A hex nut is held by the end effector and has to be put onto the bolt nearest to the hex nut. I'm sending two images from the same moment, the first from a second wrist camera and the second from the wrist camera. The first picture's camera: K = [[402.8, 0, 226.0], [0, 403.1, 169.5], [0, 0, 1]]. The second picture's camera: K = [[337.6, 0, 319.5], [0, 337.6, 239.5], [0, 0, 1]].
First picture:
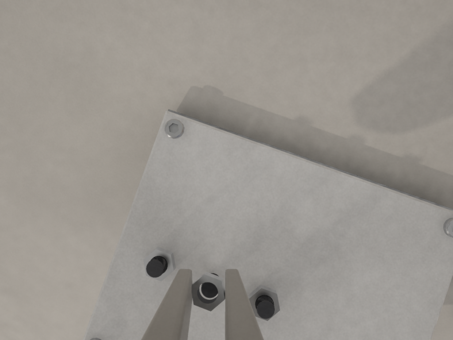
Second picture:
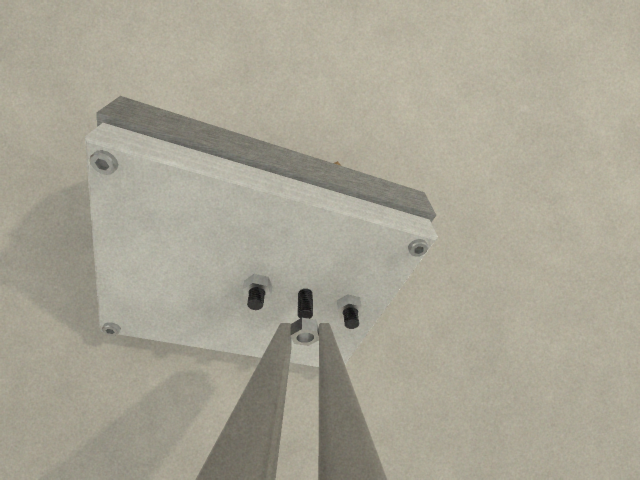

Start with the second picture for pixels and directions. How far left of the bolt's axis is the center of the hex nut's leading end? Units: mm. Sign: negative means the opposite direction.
0.1
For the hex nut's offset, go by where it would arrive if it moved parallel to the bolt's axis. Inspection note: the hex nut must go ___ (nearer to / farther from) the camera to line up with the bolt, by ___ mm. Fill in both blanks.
Nearer to, 1.0 mm
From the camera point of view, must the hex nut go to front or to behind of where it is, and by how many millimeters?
To front, 1.0 mm
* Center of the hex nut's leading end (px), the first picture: [209, 289]
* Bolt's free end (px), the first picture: [209, 289]
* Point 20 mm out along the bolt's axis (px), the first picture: [204, 307]
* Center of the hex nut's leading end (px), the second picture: [304, 325]
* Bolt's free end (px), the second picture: [305, 315]
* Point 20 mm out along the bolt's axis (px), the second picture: [305, 364]
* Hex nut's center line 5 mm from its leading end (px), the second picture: [305, 337]
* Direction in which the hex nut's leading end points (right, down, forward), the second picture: [-0.07, -0.66, 0.75]
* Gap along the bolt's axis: 3.9 mm
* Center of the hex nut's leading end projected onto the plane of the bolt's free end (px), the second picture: [304, 317]
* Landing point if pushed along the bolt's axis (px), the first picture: [210, 286]
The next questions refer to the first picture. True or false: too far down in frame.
False
